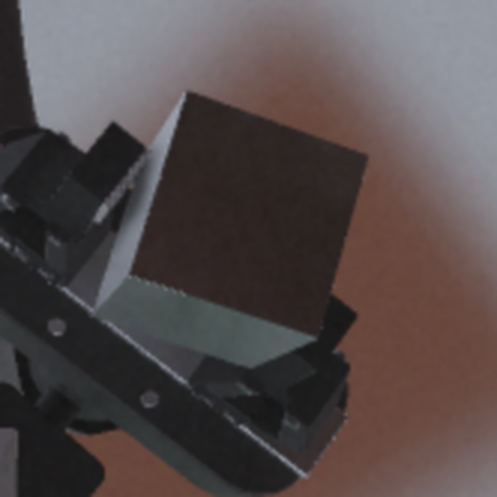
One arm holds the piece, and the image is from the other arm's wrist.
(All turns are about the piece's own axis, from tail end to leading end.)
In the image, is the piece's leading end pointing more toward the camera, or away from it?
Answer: toward
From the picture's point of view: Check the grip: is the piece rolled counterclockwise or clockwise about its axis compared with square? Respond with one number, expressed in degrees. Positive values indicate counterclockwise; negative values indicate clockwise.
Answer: 20
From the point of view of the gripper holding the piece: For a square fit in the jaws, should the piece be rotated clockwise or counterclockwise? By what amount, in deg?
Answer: counterclockwise, 20°
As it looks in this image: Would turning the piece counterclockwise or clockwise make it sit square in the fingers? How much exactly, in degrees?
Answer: clockwise, 20°
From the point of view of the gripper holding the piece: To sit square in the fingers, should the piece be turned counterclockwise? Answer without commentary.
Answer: yes
